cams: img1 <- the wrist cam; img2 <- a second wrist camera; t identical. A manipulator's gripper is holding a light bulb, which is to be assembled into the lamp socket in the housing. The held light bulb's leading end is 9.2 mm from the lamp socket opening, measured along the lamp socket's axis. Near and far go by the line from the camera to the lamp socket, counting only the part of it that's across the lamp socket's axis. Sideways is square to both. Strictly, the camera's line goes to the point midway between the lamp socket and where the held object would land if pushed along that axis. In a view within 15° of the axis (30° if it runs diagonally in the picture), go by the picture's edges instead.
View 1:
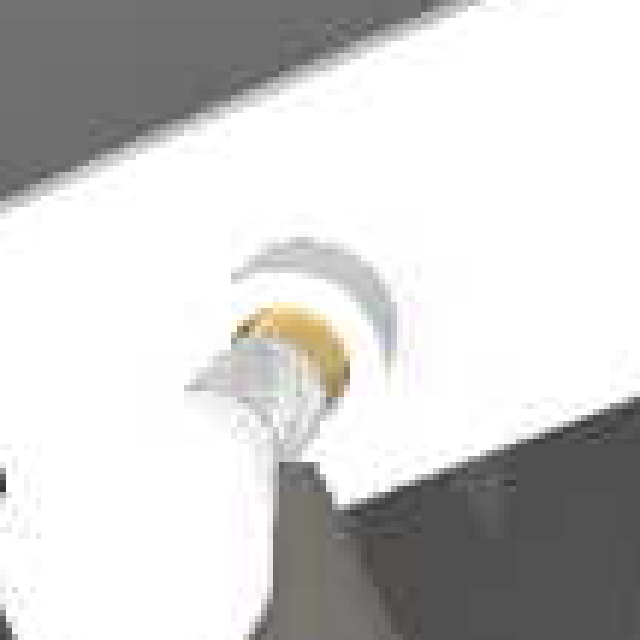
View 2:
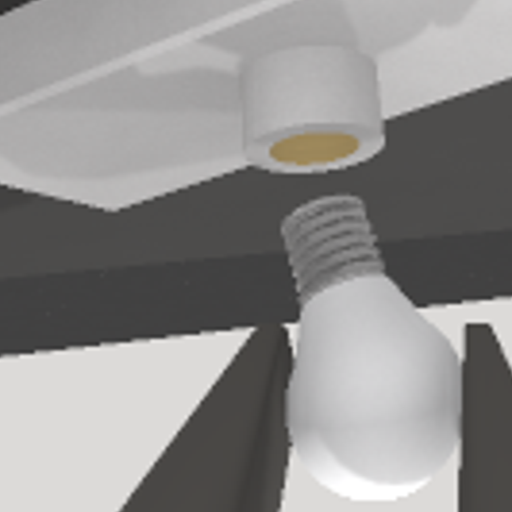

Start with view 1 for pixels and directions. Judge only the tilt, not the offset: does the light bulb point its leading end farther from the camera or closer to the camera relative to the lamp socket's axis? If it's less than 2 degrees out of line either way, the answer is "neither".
Closer
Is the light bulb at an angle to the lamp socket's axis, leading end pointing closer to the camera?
Yes
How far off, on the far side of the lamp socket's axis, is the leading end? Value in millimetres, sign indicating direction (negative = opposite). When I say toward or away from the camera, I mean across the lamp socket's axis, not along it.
-1.0
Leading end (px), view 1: [269, 390]
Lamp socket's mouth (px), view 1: [288, 365]
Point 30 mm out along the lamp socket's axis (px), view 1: [220, 508]
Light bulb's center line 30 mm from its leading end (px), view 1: [111, 574]
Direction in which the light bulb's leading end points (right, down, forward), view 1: [0.36, -0.21, 0.91]
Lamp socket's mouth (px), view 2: [315, 148]
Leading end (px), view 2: [322, 214]
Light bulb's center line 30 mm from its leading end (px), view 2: [388, 435]
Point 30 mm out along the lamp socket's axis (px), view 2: [331, 372]
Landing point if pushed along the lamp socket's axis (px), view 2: [317, 151]
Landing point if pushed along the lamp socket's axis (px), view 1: [287, 353]
